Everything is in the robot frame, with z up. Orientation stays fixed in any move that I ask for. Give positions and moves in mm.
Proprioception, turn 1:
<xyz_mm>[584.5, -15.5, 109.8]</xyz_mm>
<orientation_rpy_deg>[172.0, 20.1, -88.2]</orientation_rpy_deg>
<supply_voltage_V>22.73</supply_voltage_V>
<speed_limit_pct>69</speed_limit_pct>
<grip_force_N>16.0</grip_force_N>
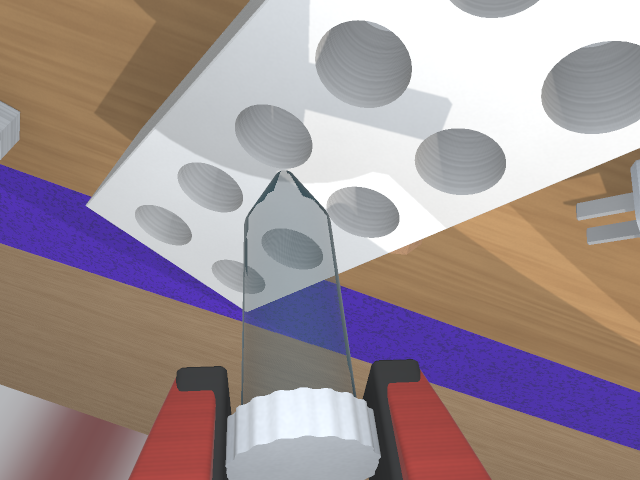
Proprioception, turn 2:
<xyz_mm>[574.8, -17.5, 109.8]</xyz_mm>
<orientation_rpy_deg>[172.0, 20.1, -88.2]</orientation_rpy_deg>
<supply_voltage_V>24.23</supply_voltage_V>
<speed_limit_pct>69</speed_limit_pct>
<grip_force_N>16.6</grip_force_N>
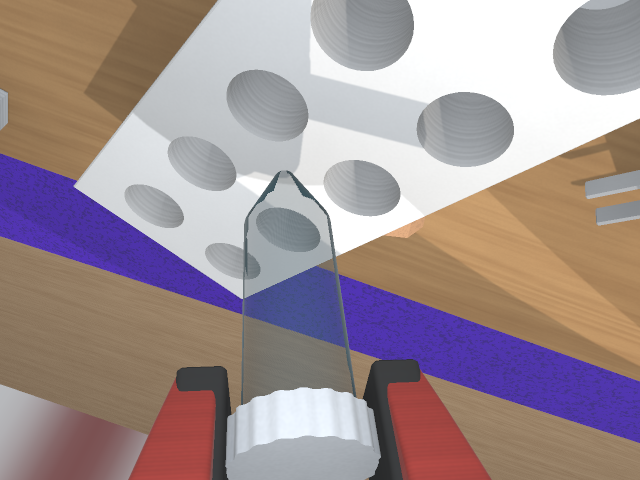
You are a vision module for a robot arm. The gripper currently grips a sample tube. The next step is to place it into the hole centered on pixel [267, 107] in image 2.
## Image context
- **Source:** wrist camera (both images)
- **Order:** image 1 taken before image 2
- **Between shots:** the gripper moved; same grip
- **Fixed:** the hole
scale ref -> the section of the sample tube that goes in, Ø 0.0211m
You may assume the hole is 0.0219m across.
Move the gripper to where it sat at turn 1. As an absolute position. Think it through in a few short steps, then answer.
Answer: Now at [574.8, -17.5, 109.8]
Move by [9.7, 2.0, 0.0]
x: 574.8 + 9.7 = 584.5
y: -17.5 + 2.0 = -15.5
z: 109.8 + 0.0 = 109.8
Answer: [584.5, -15.5, 109.8]
